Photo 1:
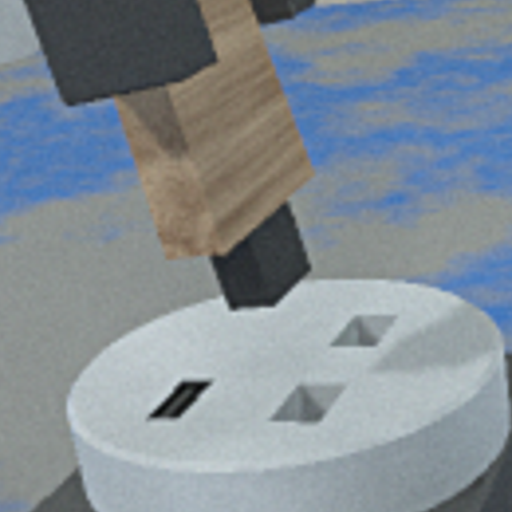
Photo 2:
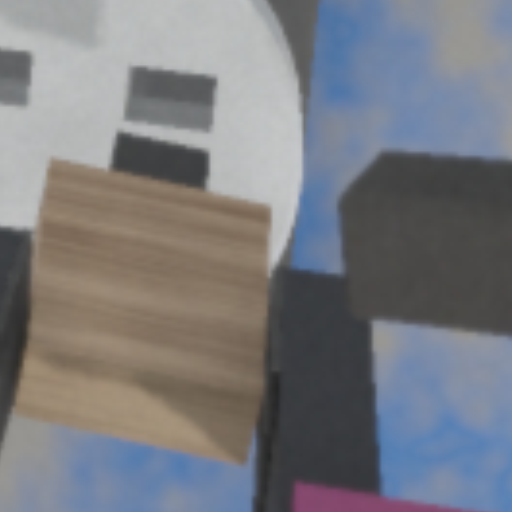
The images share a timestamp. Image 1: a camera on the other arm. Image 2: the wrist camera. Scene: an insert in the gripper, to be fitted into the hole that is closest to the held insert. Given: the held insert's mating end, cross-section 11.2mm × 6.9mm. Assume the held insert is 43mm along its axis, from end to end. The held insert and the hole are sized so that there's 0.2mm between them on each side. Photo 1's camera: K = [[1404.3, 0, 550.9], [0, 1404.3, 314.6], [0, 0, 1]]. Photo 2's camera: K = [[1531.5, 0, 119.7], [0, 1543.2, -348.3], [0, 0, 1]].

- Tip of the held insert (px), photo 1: [271, 290]
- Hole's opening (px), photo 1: [309, 402]
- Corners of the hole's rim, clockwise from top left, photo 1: [299, 383], [348, 384], [319, 423], [268, 421]
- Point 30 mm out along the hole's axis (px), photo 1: [275, 196]
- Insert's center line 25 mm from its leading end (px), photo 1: [209, 115]
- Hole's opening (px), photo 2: [170, 98]
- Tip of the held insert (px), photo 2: [157, 165]
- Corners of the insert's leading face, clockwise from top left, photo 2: [118, 130], [206, 149], [195, 199], [108, 180]
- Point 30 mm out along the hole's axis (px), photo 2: [150, 182]
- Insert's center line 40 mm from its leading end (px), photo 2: [138, 383]
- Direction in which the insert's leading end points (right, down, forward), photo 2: [0.07, -0.18, 0.98]
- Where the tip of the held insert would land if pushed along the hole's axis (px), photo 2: [167, 119]
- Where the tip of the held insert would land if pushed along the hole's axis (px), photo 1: [290, 401]
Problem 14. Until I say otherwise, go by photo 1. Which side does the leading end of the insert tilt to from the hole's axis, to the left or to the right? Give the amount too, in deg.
Right, 9°
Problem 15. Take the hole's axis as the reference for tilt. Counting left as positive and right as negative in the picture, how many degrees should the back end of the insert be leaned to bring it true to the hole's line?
-9°
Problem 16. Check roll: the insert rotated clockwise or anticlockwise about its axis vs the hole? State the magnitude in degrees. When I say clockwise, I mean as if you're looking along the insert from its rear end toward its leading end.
Clockwise, 6°
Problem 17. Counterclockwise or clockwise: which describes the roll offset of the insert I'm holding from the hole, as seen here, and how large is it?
Clockwise, 6°.
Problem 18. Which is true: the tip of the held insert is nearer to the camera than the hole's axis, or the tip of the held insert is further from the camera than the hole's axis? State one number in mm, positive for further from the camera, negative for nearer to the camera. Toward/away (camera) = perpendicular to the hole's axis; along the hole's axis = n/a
1.2
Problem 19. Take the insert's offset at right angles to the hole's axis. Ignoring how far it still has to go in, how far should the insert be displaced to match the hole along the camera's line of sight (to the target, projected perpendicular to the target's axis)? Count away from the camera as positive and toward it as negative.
-1.2 mm
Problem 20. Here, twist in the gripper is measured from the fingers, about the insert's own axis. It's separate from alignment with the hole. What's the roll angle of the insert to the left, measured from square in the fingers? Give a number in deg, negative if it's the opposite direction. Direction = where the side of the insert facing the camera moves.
6
